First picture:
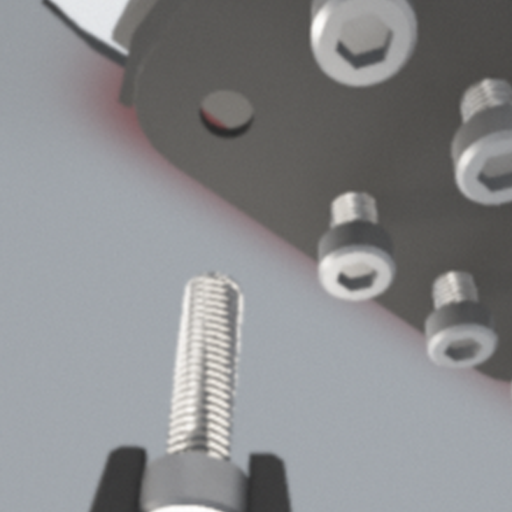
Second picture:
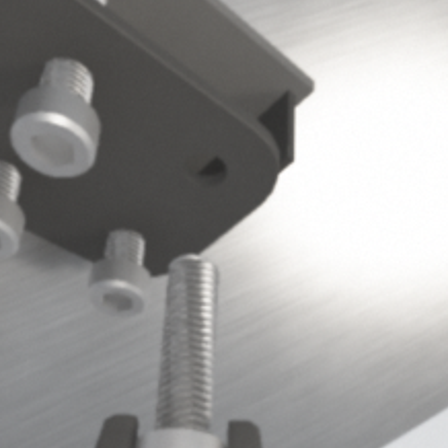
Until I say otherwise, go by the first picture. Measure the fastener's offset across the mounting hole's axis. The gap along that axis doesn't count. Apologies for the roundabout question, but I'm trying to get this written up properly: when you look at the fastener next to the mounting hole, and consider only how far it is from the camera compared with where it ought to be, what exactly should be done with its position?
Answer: Move it closer to the camera
